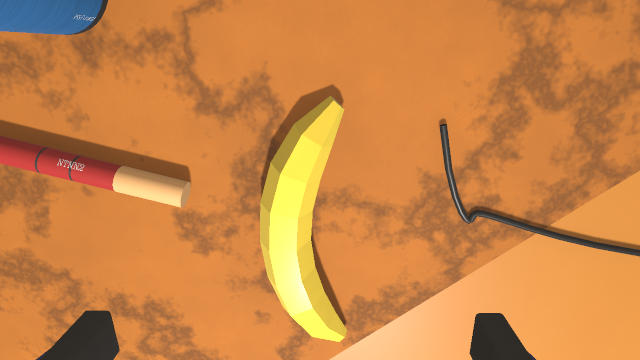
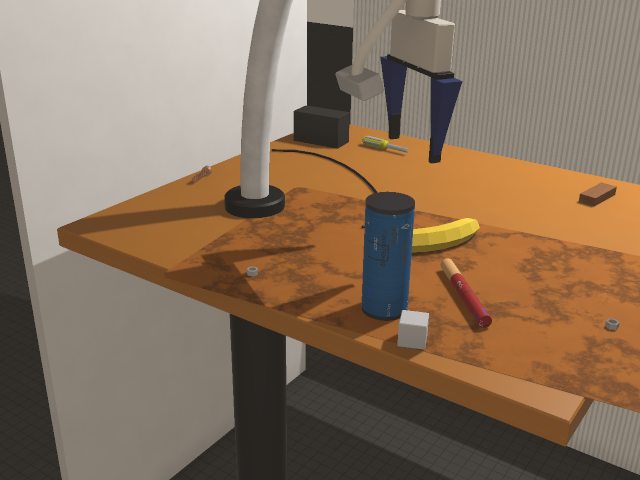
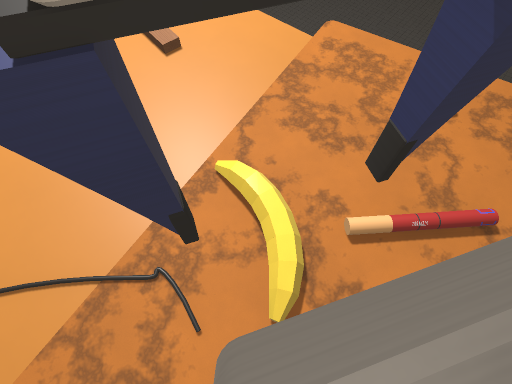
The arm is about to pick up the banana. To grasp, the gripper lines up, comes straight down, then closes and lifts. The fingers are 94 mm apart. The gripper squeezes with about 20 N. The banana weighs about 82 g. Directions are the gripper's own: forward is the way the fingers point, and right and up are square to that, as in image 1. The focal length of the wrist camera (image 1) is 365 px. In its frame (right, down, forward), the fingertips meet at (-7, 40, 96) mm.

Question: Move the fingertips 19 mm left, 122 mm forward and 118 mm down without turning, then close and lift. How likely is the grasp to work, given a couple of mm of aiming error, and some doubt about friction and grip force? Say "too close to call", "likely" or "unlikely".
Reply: unlikely

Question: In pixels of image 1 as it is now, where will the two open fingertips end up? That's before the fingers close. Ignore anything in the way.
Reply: (219, 339) and (355, 341)
